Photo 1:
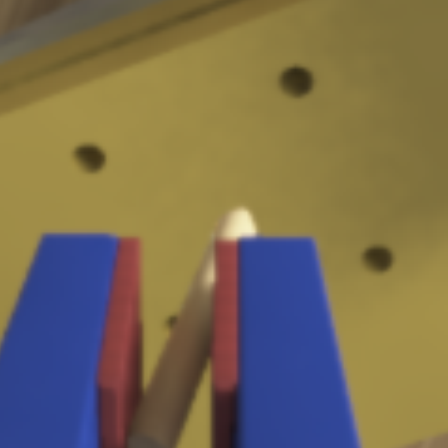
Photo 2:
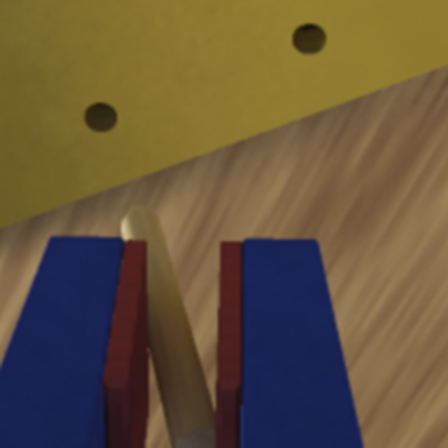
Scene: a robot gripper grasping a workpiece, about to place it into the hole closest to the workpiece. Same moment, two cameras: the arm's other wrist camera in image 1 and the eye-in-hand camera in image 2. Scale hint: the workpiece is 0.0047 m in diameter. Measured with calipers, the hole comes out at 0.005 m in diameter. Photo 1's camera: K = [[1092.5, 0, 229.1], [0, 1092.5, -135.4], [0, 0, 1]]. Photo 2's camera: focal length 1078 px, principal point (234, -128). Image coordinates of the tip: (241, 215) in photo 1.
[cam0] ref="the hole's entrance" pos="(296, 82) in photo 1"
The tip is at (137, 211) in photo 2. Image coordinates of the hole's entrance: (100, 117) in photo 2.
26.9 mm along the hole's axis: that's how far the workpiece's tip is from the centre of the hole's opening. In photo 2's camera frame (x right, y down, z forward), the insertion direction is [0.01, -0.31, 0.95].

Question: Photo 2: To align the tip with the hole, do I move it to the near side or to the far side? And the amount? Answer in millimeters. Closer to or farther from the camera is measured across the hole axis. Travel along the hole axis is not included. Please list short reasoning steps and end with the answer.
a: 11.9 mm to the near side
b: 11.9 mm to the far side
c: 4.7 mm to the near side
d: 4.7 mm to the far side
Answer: Photo 2: tip at (137, 211), hole at (100, 117)
Photo 1: tip at (241, 215), hole at (296, 82)
Let g be the gap along the axis, d the offset away from photo 2's camera, and s the offset to the right in photo 2
s ≈ 7.2 mm
In photo 2 it looks 10.0 mm out along the axis: 0.53 g + 0.85 d - 0.04 s = 10.0
In photo 1 it looks 15.2 mm out along the axis: 0.49 g - 0.83 d - 0.27 s = 15.2
Solving: g = 27.0 mm, d = -4.7 mm
Answer: d
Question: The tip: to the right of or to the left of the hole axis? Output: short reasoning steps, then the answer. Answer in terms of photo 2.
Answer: Tip at (137, 211), hole at (100, 117)
Gap along the axis ≈ 26.9 mm
Pushed straight in, it lands at (154, 99)
Its miss has a component of 48.8 px right
Scale that way ≈ 6.83 px/mm
Offset = 48.8 / 6.83 = 7.1 mm
Answer: right
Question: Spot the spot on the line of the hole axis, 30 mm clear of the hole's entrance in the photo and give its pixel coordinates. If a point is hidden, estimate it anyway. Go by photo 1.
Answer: (309, 209)
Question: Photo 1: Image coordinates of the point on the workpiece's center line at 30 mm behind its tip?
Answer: (167, 401)
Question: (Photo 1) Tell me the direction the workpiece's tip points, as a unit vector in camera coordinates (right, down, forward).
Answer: [0.25, -0.30, 0.92]
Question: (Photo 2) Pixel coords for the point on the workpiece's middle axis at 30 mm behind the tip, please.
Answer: (184, 395)
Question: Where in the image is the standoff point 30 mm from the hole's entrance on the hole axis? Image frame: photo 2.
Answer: (69, 248)
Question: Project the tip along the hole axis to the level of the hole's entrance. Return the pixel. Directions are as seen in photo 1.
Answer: (241, 100)
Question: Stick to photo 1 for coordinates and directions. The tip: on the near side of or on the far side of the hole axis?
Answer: far side
